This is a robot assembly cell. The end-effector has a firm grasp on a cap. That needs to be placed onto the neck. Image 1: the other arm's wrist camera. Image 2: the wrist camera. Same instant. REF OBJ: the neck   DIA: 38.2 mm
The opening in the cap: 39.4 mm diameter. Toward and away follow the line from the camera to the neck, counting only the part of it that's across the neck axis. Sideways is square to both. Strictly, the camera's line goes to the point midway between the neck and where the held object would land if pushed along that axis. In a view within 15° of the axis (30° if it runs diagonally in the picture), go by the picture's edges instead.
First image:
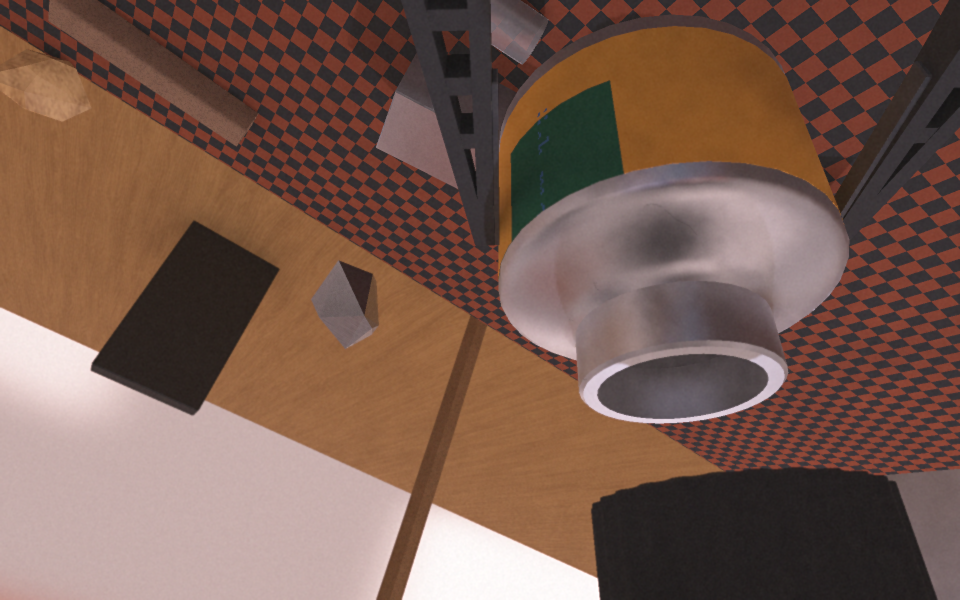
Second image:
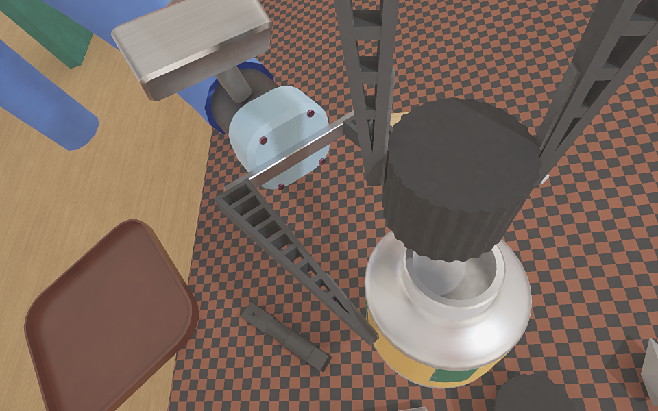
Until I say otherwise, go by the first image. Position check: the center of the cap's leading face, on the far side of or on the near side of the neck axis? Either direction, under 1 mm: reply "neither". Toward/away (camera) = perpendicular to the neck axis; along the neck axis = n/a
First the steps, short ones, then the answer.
The first image: leading end at (732, 502), neck at (679, 390)
The second image: leading end at (443, 206), neck at (453, 260)
Let g be the gap along the axis, d the offset away from the first image's camera, and s the offset to the right in the first image
s ≈ 5.1 mm
In the first image it looks 17.8 mm out along the axis: 0.93 g + 0.38 d - 0.01 s = 17.8
In the second image it looks -9.5 mm across the axis (right is positive): 0.99 d + 0.14 s = -9.5
Solving: g = 23.4 mm, d = -10.3 mm
Answer: Near side
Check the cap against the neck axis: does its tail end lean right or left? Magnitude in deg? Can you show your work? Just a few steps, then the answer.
Leading end at (732, 502)
10 mm back along its center line: (747, 574)
If it were straight, that would be at (747, 573)
The difference has a component of 0.9 px right
At about 7.41 px/mm, that's 0.9 / 7.41 = 0.1 mm
Its tail end leans asin(0.1 / 10) = 1° that way, so its leading end points left
Answer: 1° right
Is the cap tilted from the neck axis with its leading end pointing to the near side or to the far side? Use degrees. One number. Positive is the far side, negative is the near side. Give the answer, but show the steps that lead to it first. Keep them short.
Leading end at (732, 502)
10 mm back along its center line: (747, 574)
If it were straight, that would be at (747, 573)
The difference has a component of 0.3 px to the far side
At about 0.87 px/mm, that's 0.3 / 0.87 = 0.3 mm
Its tail end leans asin(0.3 / 10) = 2° that way, so its leading end points to the near side
Answer: -2
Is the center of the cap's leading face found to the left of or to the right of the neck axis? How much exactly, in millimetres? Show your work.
Leading end at (732, 502), neck at (679, 390)
Gap along the axis ≈ 23.5 mm
Pushed straight on, it lands at (704, 364)
Its miss has a component of 29.2 px right
Scale that way ≈ 5.74 px/mm
Offset = 29.2 / 5.74 = 5.1 mm
Answer: 5.1 mm right
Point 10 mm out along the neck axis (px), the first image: (688, 441)
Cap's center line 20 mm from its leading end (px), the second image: (455, 171)
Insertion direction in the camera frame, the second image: [0.10, 0.55, 0.83]
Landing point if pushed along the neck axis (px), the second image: (435, 238)
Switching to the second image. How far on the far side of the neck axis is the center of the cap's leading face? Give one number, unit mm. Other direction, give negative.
7.1
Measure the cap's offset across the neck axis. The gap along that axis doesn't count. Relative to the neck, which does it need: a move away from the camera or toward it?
toward
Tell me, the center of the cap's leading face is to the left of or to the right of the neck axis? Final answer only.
Left
